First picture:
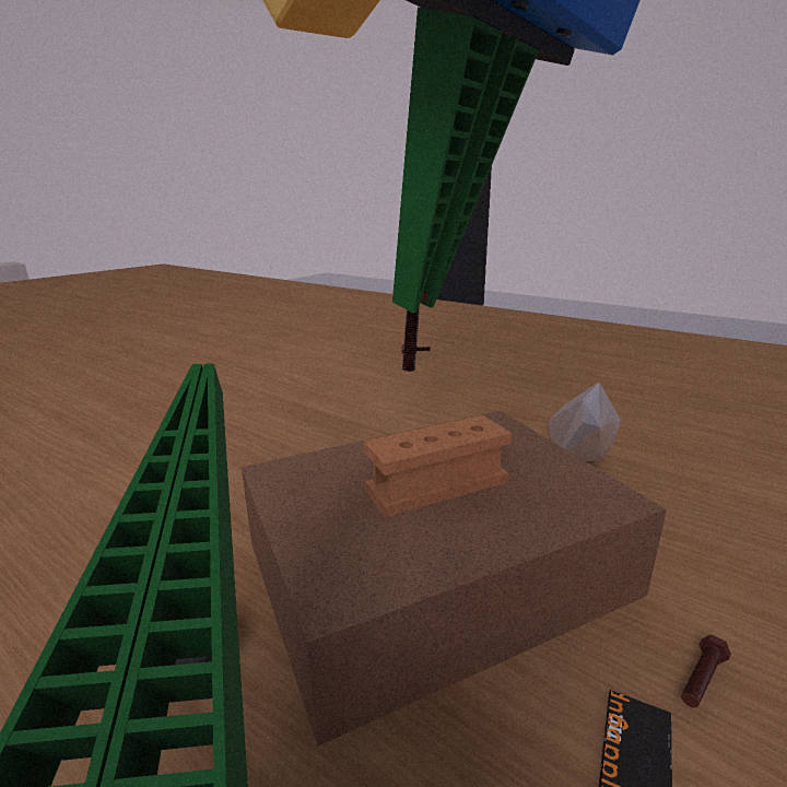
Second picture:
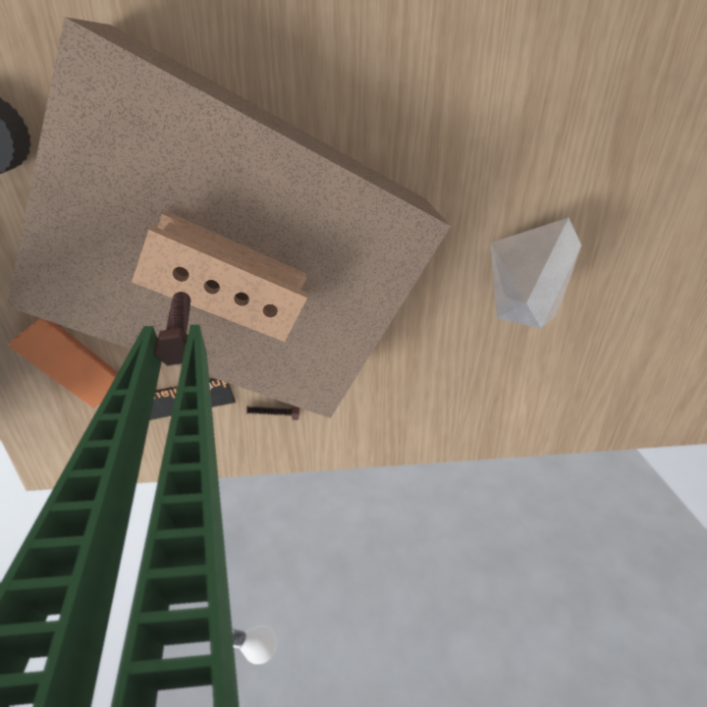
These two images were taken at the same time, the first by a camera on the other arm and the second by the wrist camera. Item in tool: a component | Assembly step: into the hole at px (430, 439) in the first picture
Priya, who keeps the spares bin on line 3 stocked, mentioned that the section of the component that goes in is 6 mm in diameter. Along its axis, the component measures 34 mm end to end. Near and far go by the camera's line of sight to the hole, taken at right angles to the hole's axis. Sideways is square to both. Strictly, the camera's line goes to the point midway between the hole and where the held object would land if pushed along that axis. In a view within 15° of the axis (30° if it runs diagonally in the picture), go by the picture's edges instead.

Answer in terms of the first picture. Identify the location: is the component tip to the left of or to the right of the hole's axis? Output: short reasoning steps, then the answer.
Tip at (408,370), hole at (430,439)
Gap along the axis ≈ 32.3 mm
Pushed straight in, it lands at (408,436)
Its miss has a component of 22.6 px left
Scale that way ≈ 2.19 px/mm
Offset = 22.6 / 2.19 = 10.3 mm
Answer: left

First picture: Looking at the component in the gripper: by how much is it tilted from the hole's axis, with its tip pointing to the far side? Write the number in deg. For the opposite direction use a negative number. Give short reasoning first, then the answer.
If it were straight, the component would be seen about 71° from end-on
It's seen about 77° from end-on
Its rear end leans 77 - 71 = 6° to the far side, so its tip points to the near side
Answer: -6

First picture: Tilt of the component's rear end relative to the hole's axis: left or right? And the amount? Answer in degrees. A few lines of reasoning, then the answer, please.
Tip at (408,370)
20 mm back along its center line: (411,324)
If it were straight, that would be at (408,325)
The difference has a component of 3.2 px right
At about 2.36 px/mm, that's 3.2 / 2.36 = 1.4 mm
Its rear end leans asin(1.4 / 20) = 4° that way, so its tip points left
Answer: right, 4°

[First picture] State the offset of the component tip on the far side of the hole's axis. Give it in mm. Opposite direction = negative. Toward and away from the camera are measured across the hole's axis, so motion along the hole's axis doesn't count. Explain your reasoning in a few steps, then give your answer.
The first picture: tip at (408,370), hole at (430,439)
The second picture: tip at (181,299), hole at (211,286)
Let g be the gap along the axis, d the offset away from the first picture's camera, and s the offset to the right in the first picture
s ≈ -10.4 mm
In the first picture it looks 29.8 mm out along the axis: 0.89 g + 0.45 d + 0.01 s = 29.8
In the second picture it looks 7.3 mm out along the axis: 0.43 g - 0.78 d + 0.46 s = 7.3
Solving: g = 32.4 mm, d = 2.4 mm
Answer: 2.4
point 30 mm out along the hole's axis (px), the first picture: (432,377)
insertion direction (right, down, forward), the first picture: [0.01, 0.93, 0.37]
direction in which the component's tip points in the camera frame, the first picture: [-0.06, 0.96, 0.27]
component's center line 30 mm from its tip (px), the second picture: (174,344)
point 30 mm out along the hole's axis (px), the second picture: (199,322)
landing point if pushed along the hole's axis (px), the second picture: (198,263)

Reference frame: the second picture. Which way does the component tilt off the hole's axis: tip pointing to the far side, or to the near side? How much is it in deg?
far side, 4°

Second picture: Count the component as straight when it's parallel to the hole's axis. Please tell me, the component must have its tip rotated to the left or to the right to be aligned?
To the right.

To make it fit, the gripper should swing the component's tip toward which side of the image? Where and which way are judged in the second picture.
Right

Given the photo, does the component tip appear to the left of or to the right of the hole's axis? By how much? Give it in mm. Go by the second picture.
left, 8.0 mm

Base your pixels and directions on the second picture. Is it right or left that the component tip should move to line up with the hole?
right
